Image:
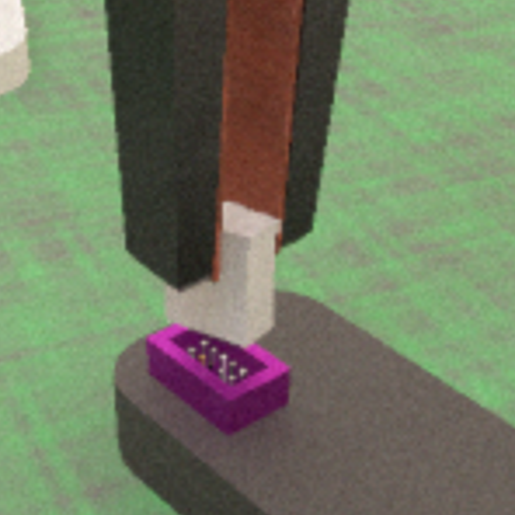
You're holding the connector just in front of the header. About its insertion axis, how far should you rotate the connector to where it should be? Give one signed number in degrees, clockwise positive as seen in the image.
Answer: +15°
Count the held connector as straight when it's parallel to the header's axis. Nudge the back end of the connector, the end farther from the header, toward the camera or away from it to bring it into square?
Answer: Toward the camera
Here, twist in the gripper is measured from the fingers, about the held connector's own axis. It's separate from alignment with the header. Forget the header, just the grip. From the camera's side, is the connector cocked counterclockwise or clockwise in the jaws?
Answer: counterclockwise
